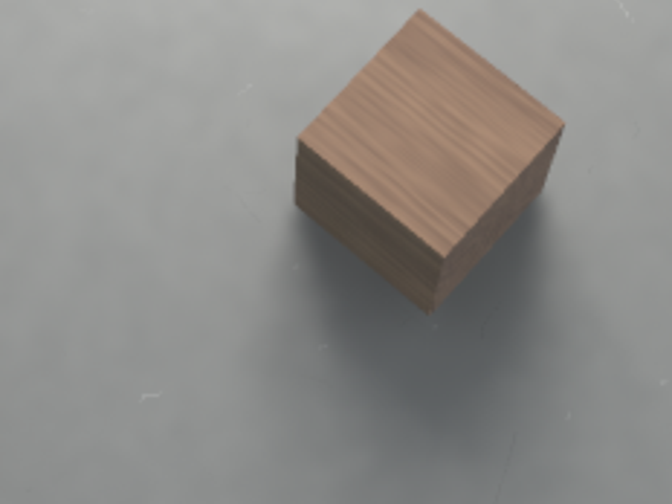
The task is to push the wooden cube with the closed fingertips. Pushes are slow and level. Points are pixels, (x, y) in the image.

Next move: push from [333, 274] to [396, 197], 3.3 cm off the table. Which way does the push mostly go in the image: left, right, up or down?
up

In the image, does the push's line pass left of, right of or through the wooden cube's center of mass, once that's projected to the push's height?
Through it

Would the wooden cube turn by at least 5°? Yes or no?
No
